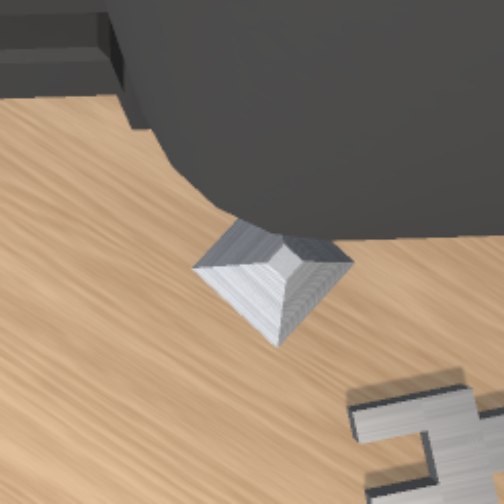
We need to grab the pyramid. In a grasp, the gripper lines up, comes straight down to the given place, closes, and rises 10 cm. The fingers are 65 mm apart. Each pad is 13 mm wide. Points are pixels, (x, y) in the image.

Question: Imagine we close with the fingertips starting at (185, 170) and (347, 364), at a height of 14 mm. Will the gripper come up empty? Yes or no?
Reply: No
